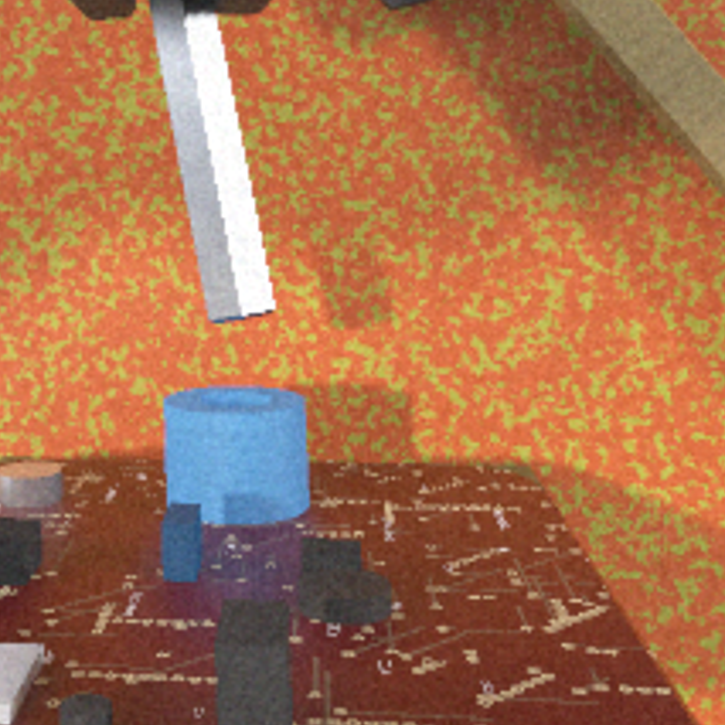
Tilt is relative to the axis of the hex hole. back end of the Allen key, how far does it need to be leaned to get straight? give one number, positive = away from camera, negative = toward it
-7°
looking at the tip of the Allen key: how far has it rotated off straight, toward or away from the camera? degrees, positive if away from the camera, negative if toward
-7°
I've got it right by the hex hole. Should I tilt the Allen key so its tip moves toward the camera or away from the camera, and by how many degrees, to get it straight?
Tip away from the camera, 7°
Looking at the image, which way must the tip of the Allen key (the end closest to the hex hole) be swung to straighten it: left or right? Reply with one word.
left
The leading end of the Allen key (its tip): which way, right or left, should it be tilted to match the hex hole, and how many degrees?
Left, 9°
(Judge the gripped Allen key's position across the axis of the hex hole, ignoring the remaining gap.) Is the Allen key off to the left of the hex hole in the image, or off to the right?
It's off to the right.
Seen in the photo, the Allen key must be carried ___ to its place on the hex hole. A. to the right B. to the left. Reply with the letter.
B
